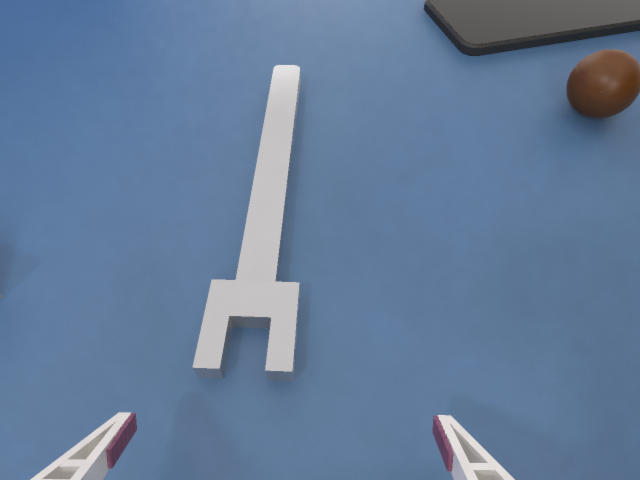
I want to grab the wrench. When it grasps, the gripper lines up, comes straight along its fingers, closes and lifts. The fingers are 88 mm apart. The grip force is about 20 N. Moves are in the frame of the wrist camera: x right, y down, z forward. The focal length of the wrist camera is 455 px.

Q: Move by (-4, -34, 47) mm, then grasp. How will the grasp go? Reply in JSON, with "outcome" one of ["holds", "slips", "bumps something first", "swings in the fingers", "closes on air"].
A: {"outcome": "holds"}
